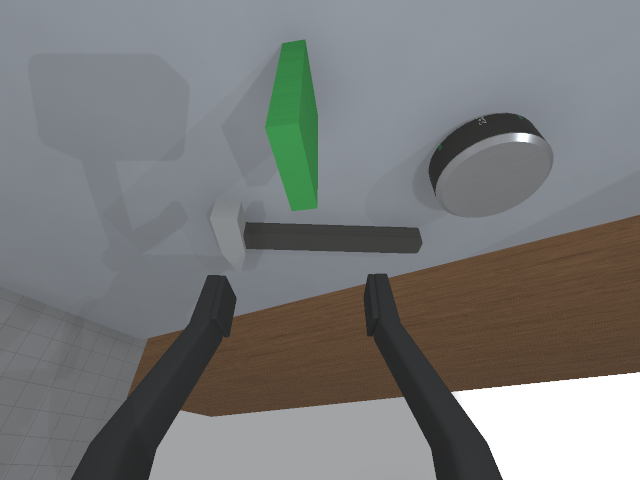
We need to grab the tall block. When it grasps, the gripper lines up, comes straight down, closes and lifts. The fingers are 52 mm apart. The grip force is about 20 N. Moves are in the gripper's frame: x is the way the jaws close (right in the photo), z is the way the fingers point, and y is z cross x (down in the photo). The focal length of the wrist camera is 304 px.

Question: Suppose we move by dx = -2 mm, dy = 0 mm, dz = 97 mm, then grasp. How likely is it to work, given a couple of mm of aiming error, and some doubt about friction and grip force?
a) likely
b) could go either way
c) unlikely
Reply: a
